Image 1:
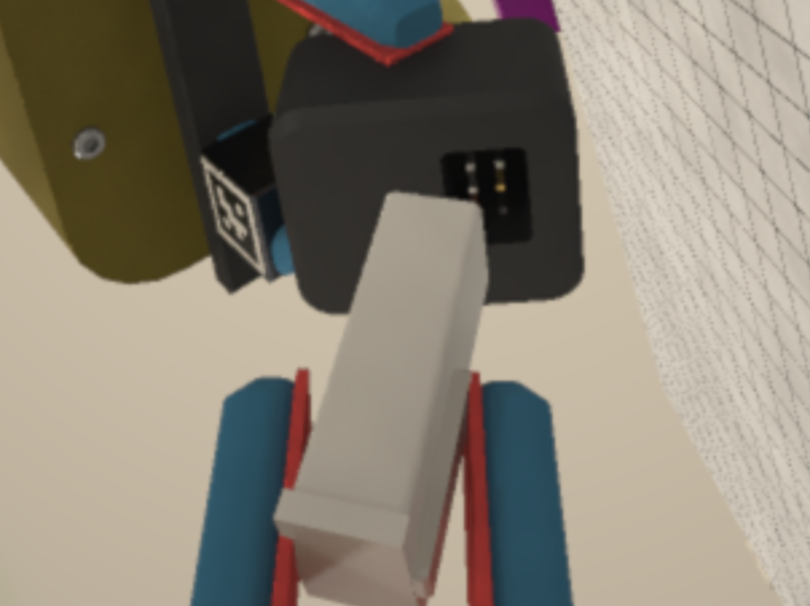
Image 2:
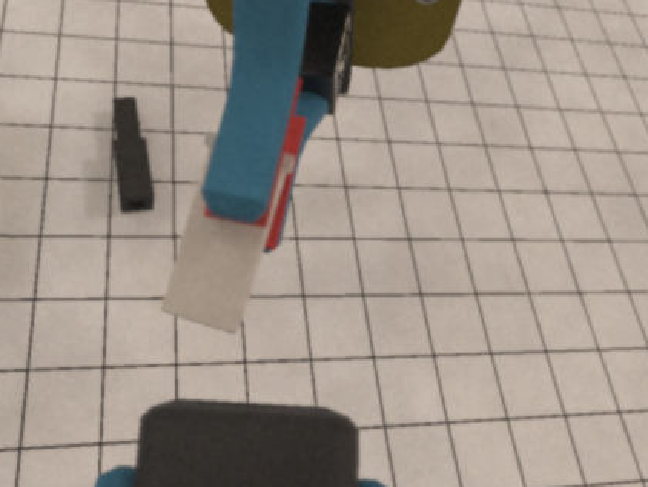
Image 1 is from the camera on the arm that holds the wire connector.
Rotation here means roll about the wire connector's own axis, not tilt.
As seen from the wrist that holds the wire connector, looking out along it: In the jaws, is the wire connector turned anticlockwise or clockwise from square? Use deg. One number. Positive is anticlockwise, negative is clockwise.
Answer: 8
